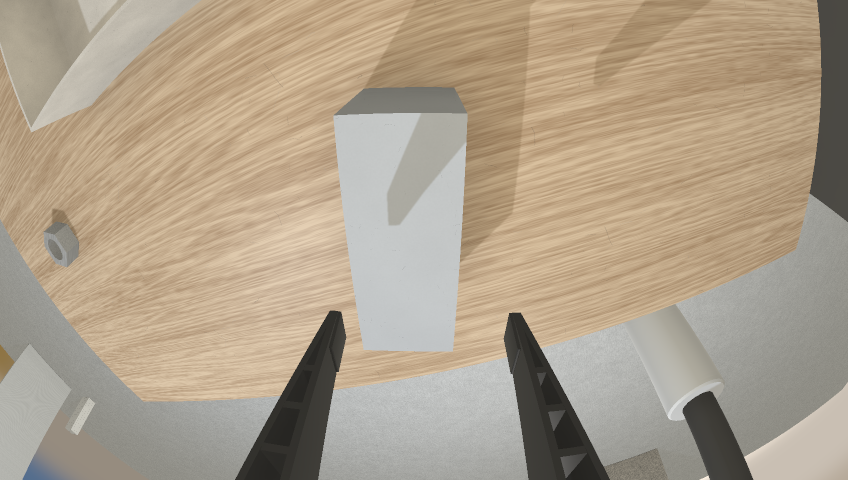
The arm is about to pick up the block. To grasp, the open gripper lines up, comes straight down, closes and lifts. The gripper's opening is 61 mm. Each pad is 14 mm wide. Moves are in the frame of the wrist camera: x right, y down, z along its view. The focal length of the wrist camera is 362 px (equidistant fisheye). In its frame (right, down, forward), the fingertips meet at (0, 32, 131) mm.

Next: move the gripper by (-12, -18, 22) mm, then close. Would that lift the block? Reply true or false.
false

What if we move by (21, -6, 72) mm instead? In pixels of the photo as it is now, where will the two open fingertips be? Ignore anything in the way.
(407, 285) and (513, 286)

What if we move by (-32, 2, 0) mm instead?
(267, 325) and (421, 332)

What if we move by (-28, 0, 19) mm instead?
(292, 311) and (430, 316)

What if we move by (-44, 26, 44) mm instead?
(283, 350) and (397, 357)

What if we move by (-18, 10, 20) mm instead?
(315, 334) and (454, 338)

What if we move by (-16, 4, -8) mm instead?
(298, 338) and (467, 344)

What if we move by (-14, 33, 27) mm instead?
(330, 378) and (460, 382)
